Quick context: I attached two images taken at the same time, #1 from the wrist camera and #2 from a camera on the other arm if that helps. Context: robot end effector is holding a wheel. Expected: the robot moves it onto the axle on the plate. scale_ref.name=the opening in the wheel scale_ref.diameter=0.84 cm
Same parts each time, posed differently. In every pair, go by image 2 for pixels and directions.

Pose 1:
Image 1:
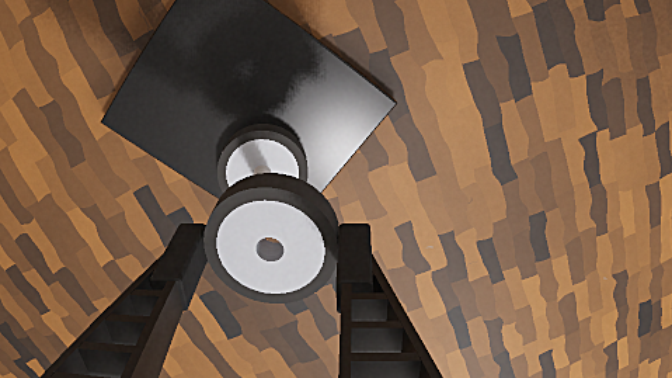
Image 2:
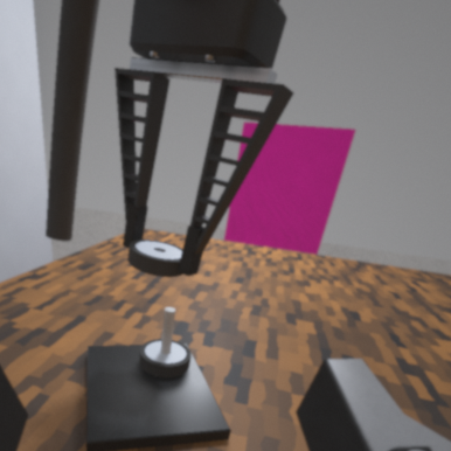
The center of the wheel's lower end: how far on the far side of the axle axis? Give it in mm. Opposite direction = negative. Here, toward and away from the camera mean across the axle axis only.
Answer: -2.1
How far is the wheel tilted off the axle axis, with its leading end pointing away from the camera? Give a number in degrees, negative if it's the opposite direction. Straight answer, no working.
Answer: +3
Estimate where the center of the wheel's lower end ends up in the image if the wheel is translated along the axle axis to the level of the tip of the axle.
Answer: (153, 309)
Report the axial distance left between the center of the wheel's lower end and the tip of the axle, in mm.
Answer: 32.6 mm

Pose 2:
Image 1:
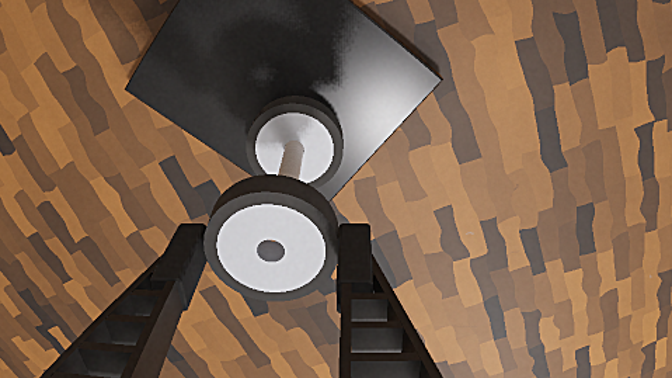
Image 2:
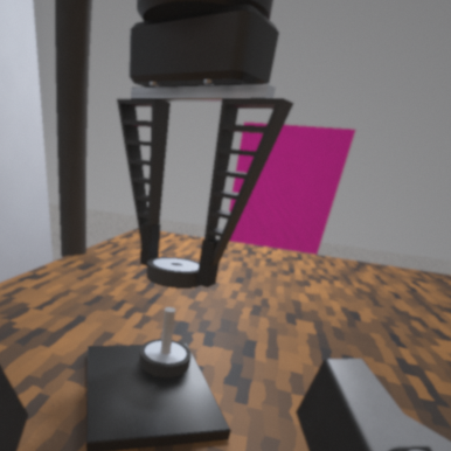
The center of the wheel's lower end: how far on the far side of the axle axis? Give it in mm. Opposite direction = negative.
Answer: -0.1
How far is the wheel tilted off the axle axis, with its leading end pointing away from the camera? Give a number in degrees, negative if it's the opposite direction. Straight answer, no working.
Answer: -2
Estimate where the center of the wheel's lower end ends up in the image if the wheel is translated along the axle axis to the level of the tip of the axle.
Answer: (172, 309)
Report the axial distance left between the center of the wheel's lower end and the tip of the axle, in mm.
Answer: 23.1 mm

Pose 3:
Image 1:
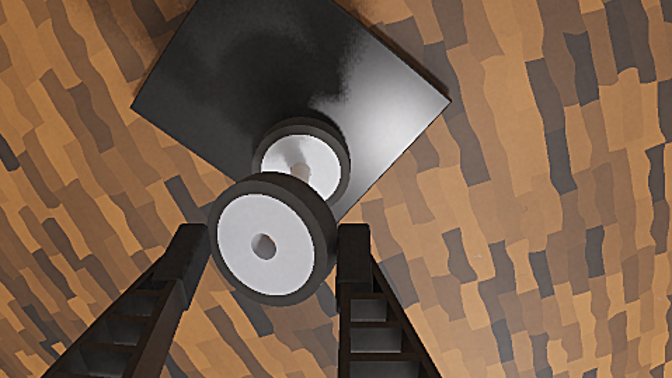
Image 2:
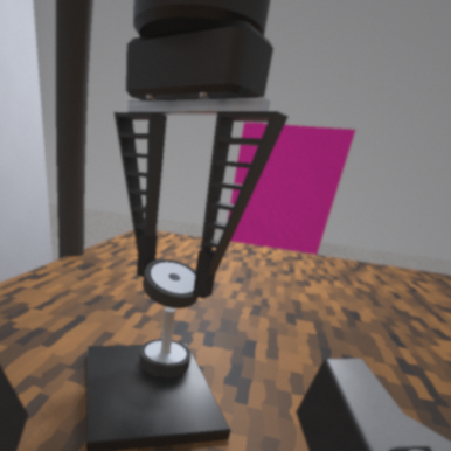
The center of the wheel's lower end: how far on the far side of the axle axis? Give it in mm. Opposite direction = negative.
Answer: -3.9
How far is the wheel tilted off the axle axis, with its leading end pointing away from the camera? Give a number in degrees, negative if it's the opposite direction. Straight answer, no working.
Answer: +18
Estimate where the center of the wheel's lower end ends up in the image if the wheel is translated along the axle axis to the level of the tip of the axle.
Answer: (168, 311)
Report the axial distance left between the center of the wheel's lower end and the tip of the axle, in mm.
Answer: 17.0 mm

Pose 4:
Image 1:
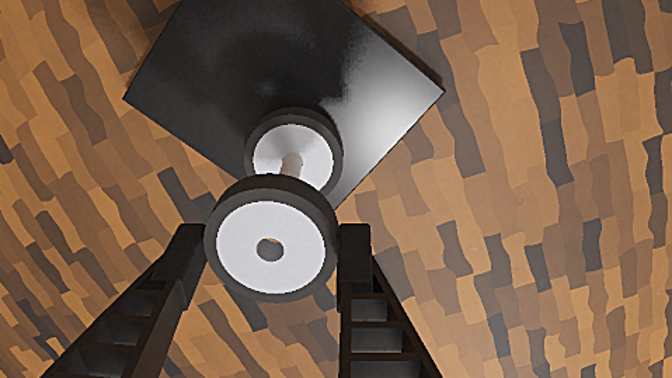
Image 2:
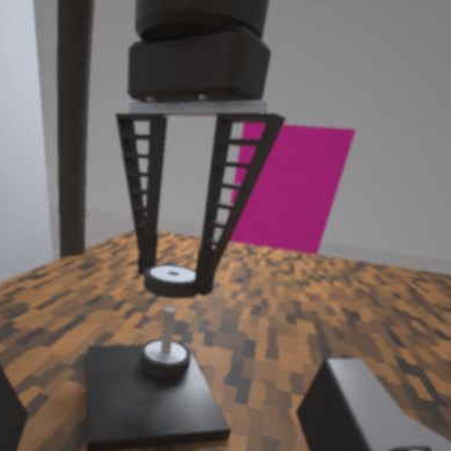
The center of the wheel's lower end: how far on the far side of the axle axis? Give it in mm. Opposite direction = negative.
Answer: 0.0
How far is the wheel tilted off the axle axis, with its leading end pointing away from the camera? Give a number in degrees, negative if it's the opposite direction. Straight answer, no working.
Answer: 0
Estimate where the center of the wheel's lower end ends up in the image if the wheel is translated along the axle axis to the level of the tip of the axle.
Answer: (169, 309)
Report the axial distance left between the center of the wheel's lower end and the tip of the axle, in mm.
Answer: 16.5 mm

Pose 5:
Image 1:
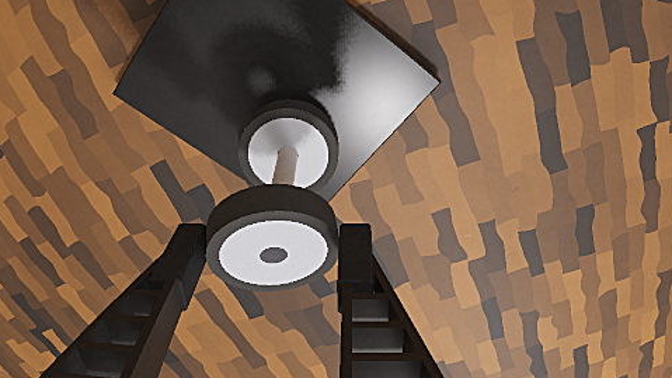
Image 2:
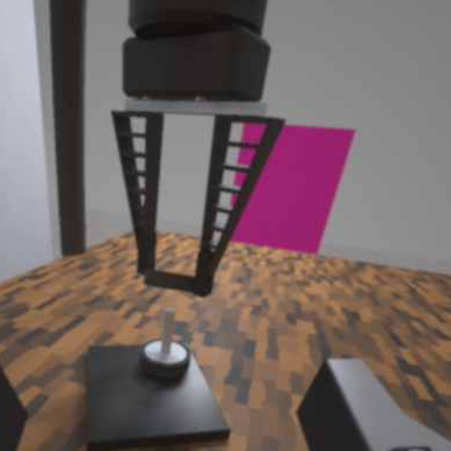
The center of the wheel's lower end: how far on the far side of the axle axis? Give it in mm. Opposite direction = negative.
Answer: -1.7
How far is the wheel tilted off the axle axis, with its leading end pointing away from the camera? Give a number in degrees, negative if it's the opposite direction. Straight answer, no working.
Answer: -19
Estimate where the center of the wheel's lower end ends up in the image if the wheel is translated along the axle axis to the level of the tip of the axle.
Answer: (169, 310)
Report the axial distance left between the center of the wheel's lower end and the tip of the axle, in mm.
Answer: 16.6 mm
